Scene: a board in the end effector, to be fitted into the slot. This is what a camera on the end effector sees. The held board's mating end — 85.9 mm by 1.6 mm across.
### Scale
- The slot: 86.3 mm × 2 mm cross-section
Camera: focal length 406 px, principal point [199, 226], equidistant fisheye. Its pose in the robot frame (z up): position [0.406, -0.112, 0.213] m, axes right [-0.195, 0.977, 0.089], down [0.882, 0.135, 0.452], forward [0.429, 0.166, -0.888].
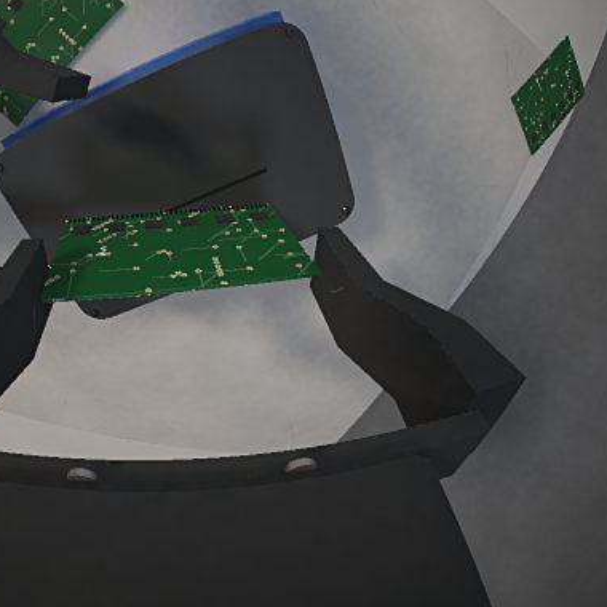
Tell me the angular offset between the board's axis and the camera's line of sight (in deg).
23.9 deg

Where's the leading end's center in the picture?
[168, 212]

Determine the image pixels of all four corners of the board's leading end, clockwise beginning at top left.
[70, 218], [263, 203], [263, 207], [71, 222]

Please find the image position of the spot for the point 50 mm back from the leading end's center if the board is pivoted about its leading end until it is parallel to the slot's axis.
[172, 281]

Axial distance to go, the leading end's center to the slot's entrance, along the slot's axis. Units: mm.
3.1 mm

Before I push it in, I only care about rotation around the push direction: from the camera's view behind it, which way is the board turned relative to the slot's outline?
Clockwise

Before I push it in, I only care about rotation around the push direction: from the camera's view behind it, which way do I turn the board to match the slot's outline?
Counterclockwise

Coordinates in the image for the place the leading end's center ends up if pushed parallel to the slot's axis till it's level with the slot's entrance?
[168, 209]

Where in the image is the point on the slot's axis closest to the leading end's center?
[172, 213]

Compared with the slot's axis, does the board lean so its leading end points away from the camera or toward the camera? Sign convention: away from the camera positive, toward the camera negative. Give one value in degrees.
1.3

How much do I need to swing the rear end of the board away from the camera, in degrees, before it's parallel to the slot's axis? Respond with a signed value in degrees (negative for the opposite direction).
1.3

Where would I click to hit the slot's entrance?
[172, 209]

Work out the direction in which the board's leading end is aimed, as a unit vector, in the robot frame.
[0.04, -0.06, -1.00]

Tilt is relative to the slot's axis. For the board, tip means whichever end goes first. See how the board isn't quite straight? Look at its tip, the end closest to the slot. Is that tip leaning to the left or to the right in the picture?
Left

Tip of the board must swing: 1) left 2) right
2

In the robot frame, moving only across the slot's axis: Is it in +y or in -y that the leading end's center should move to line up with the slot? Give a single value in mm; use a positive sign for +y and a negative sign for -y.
1.9

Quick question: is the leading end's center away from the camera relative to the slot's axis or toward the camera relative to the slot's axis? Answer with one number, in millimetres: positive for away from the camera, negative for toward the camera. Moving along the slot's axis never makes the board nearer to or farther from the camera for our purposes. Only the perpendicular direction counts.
-0.3

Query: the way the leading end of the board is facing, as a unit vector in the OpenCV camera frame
[-0.16, -0.43, 0.89]

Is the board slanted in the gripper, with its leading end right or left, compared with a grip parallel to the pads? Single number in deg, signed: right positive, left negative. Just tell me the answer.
-5.7

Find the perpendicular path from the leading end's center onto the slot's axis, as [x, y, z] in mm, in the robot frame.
[-0.1, 1.9, 0.0]

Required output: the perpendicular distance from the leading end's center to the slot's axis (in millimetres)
1.9 mm
